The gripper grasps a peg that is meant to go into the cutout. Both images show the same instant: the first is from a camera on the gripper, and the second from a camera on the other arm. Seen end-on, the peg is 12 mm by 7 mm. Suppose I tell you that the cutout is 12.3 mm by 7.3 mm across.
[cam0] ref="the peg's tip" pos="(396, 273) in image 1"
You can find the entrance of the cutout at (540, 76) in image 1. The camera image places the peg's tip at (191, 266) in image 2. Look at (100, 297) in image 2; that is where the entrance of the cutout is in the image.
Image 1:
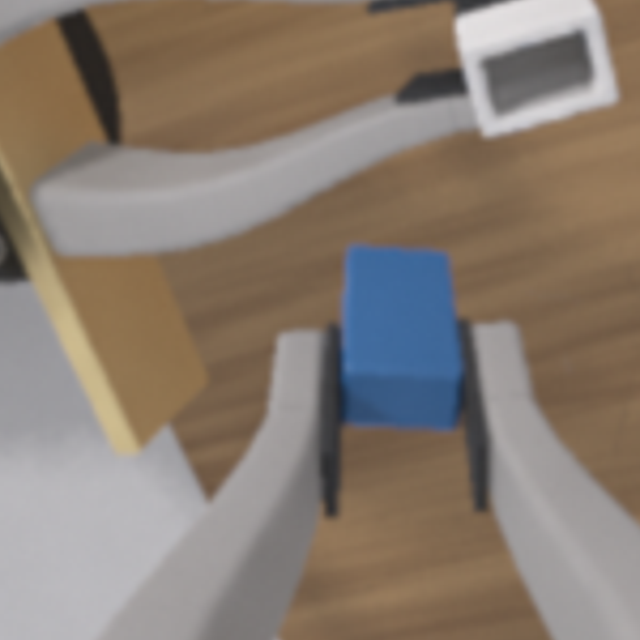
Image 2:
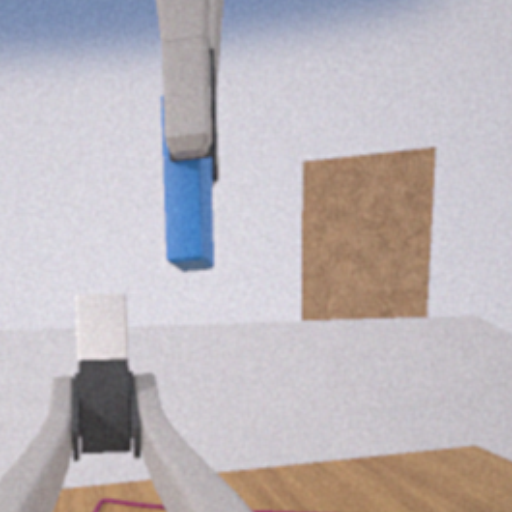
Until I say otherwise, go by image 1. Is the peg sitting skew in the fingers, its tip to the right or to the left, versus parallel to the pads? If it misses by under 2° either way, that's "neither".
neither
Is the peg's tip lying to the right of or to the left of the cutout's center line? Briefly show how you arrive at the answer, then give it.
Tip at (396, 273), cutout at (540, 76)
Gap along the axis ≈ 2.9 mm
Pushed straight in, it lands at (396, 263)
Its miss has a component of 163.8 px to the left
Scale that way ≈ 8.57 px/mm
Offset = 163.8 / 8.57 = 19.1 mm
Answer: Left
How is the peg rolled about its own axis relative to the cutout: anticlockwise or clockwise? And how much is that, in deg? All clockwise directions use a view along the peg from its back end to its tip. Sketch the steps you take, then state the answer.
Across its tip, its midline runs from (351, 270) to (441, 276)
Matched to the cutout, that would run from (353, 285) to (439, 261)
So it's rolled about 21° clockwise
Answer: Clockwise, 21°
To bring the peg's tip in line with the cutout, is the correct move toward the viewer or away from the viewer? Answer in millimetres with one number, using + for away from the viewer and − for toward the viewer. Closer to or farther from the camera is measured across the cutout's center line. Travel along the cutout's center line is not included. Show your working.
Image 1: tip at (396, 273), cutout at (540, 76)
Image 2: tip at (191, 266), cutout at (100, 297)
Let g be the gap along the axis, d the offset away from image 1's camera, and s the offset to the right in image 1
s ≈ -19.1 mm
In image 1 it looks 16.4 mm out along the axis: 0.3 g + 0.93 d + 0.2 s = 16.4
In image 2 it looks 5.3 mm out along the axis: 0.99 g + 0.02 d - 0.11 s = 5.3
Solving: g = 2.8 mm, d = 20.8 mm
Answer: -20.8
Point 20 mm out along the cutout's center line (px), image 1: (558, 134)
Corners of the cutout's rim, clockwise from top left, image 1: (478, 60), (586, 29), (600, 91), (495, 121)
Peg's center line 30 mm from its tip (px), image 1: (401, 397)
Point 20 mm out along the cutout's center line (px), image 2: (97, 207)
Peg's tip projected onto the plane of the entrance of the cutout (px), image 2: (191, 281)
